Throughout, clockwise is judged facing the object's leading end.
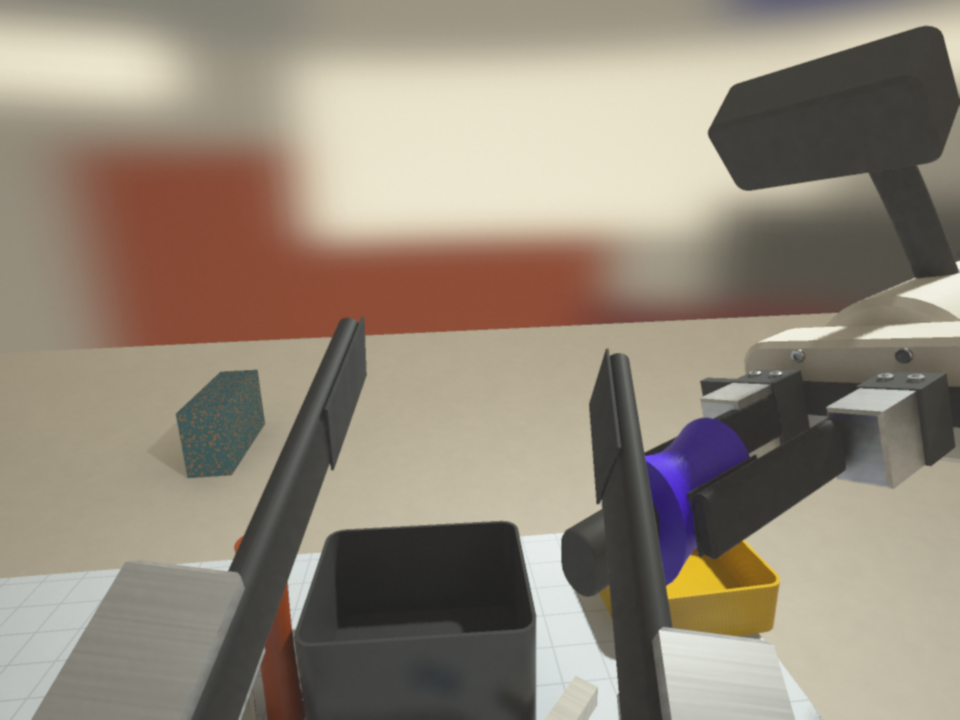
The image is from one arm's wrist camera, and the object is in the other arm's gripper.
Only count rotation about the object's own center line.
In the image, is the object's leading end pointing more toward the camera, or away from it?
Toward

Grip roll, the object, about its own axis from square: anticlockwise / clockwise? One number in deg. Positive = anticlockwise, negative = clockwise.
-15
